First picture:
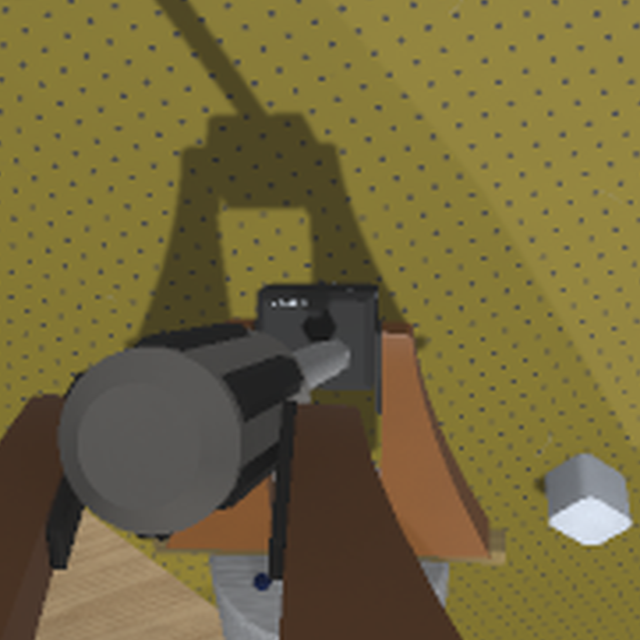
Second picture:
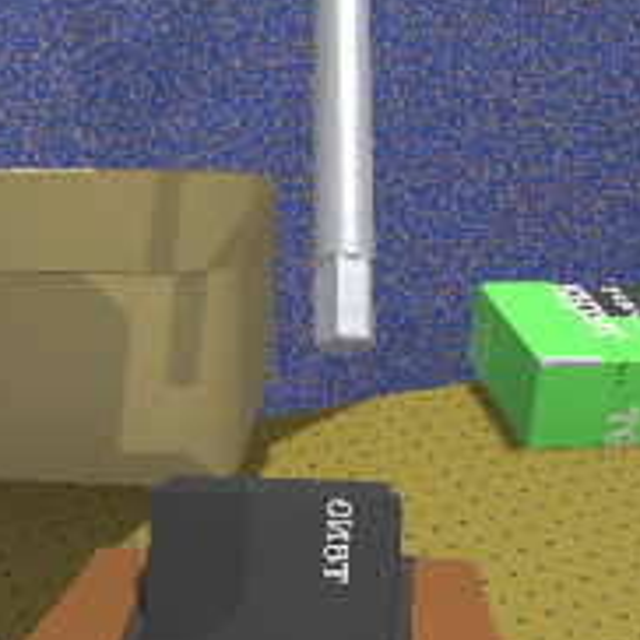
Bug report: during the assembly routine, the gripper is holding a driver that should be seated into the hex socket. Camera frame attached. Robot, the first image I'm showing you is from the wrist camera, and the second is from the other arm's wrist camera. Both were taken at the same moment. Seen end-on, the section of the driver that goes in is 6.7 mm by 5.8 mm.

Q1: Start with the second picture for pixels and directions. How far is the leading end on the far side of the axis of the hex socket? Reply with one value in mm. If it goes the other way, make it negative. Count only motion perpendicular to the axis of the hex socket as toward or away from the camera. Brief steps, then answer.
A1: Leading end at (345, 347), hex socket at (298, 493)
Gap along the axis ≈ 15.9 mm
Pushed straight in, it lands at (337, 490)
Its miss has a component of 5.4 px closer to the camera
Scale that way ≈ 1.2 px/mm
Offset = 5.4 / 1.2 = 4.5 mm
So: -4.5

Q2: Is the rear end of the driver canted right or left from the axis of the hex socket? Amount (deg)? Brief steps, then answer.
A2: Leading end at (345, 347)
30 mm back along its center line: (342, 110)
If it were straight, that would be at (360, 103)
The difference has a component of 17.5 px left
At about 8.7 px/mm, that's 17.5 / 8.7 = 2.0 mm
Its rear end leans asin(2.0 / 30) = 4° that way, so its leading end points right
So: 4° left

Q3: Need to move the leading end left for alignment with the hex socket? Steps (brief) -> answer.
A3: Leading end at (345, 347), hex socket at (298, 493)
Gap along the axis ≈ 15.9 mm
Pushed straight in, it lands at (337, 490)
Its miss has a component of 38.8 px right
Scale that way ≈ 9.19 px/mm
Offset = 38.8 / 9.19 = 4.2 mm
So: Yes

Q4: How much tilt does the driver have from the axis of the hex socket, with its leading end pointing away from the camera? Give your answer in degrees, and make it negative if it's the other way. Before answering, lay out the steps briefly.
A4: Leading end at (345, 347)
30 mm back along its center line: (342, 110)
If it were straight, that would be at (360, 103)
The difference has a component of 7.2 px farther from the camera
At about 3.75 px/mm, that's 7.2 / 3.75 = 1.9 mm
Its rear end leans asin(1.9 / 30) = 4° that way, so its leading end points closer to the camera
So: -4

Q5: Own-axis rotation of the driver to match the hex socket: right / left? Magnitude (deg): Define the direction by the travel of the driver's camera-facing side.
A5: 20° left
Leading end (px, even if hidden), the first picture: (335, 355)
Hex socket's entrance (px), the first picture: (318, 326)
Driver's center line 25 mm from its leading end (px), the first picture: (315, 364)
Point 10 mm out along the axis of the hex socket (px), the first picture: (314, 331)
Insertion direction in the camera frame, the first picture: [0.06, -0.32, 0.94]
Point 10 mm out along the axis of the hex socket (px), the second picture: (303, 406)
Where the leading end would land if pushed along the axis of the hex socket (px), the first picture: (340, 346)

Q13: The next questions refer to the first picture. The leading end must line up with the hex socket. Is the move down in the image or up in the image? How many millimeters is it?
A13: 4.2 mm up

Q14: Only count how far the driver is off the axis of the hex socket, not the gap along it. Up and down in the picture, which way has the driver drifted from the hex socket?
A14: Down
